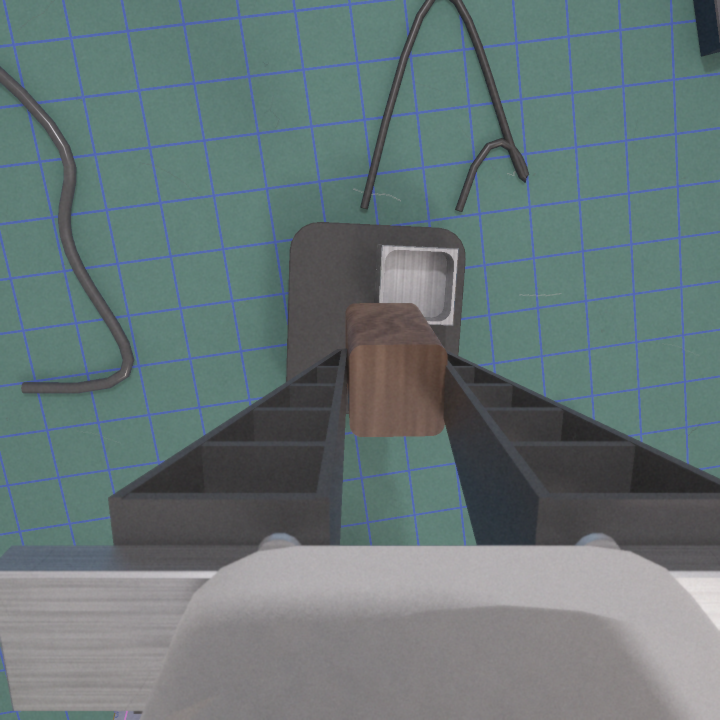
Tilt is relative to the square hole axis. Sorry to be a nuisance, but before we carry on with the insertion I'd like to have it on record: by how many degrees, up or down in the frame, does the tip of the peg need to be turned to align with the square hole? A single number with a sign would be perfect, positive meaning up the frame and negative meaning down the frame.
-5°
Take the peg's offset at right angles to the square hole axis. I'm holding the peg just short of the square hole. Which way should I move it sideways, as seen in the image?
Right.
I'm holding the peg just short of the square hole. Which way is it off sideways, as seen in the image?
Left.
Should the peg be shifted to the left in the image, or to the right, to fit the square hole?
It should be shifted to the right.
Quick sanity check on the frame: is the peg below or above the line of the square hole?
Below
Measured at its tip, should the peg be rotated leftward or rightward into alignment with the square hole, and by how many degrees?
Leftward, 2°
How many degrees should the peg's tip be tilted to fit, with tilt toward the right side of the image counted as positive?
-2°
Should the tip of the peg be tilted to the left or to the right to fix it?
The tip should be tilted to the left.
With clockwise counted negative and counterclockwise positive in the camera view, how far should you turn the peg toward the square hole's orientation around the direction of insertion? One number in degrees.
-3°
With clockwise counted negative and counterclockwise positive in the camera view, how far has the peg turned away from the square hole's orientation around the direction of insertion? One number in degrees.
+3°
